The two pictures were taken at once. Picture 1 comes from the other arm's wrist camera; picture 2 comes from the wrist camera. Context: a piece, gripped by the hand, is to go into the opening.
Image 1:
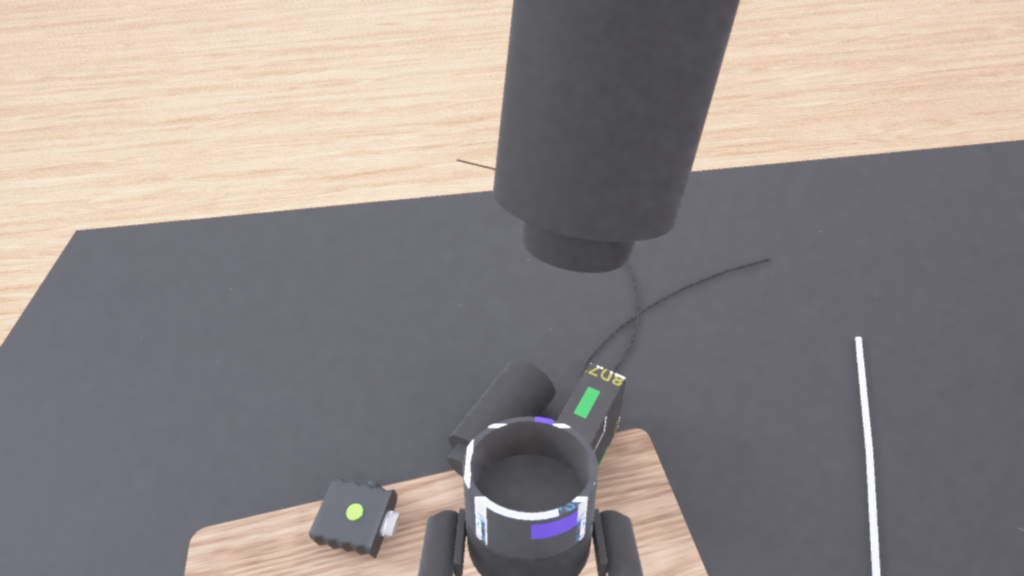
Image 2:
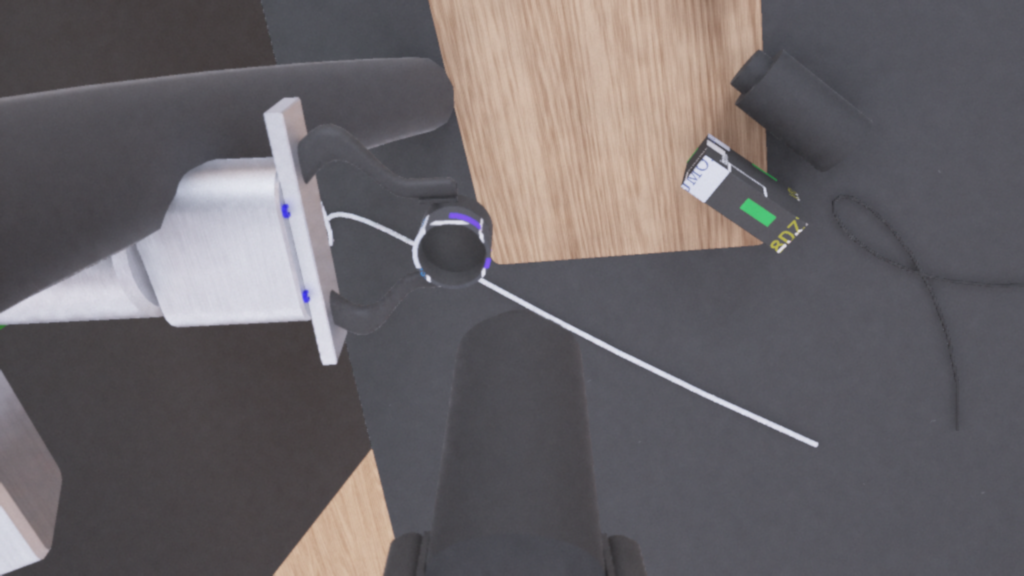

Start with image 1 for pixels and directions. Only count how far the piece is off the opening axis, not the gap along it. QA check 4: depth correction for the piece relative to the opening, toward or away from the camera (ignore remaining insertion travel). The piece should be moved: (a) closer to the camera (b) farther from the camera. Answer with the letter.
a

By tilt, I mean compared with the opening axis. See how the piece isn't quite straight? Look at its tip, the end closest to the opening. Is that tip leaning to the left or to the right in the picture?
Left

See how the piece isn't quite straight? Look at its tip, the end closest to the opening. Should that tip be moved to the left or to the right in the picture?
Right

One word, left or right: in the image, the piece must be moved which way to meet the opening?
left

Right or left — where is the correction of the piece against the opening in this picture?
Left

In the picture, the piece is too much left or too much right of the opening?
Too much right
